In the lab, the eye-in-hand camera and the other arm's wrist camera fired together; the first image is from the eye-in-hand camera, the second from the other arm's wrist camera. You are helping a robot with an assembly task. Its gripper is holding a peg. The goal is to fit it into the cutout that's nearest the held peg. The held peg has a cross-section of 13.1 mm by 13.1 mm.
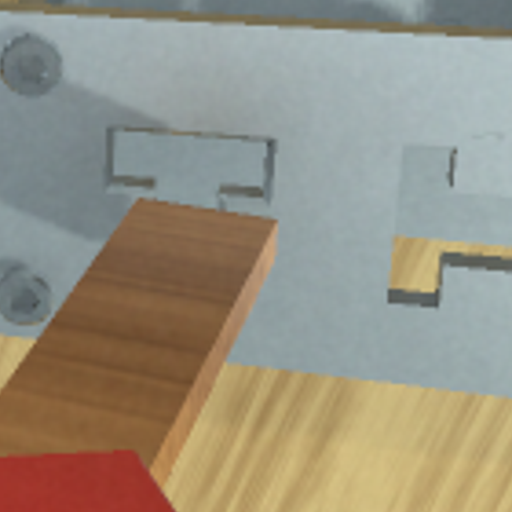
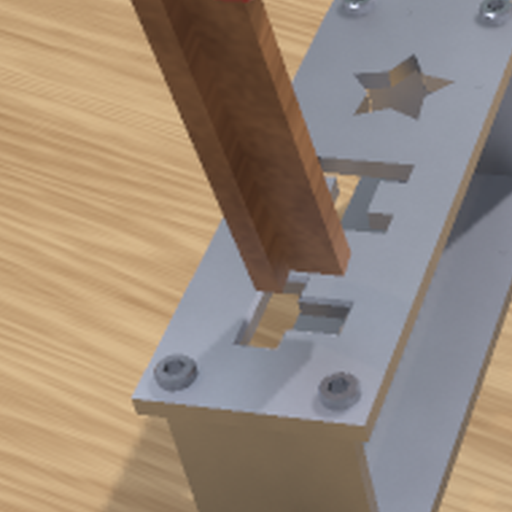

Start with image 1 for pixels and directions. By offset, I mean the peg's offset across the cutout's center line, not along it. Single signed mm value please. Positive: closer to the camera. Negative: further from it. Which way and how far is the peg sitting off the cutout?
-3
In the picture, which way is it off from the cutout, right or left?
right
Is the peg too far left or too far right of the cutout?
right
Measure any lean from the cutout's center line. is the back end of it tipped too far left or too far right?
left
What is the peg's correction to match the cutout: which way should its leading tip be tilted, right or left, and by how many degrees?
Left, 10.4 degrees
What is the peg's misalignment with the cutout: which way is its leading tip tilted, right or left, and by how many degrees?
Right, 10.4 degrees
